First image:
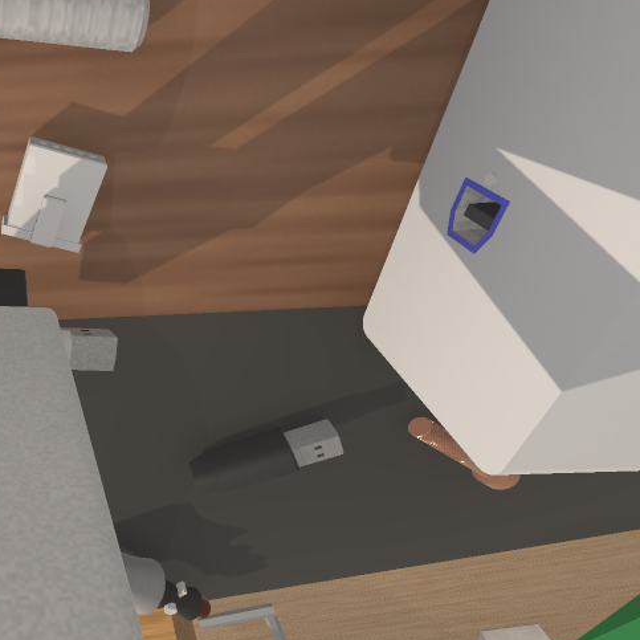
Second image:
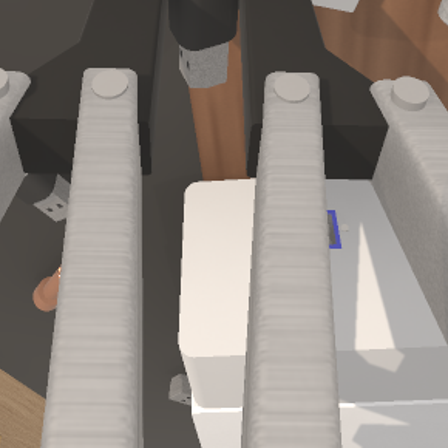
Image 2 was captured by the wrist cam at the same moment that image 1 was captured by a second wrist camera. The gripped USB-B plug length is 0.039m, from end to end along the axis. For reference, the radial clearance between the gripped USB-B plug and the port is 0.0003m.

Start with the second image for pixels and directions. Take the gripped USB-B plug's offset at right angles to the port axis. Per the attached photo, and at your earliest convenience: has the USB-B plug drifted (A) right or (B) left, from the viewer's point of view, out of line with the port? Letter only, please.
B
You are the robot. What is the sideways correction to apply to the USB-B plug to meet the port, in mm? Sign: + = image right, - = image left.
+24 mm
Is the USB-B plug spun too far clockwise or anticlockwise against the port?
anticlockwise
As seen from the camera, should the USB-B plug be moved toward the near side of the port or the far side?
far
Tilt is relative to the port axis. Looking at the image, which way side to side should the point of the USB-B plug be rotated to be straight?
Right
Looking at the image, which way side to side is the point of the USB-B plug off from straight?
Left
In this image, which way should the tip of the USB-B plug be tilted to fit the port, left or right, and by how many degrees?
Right, 7 degrees
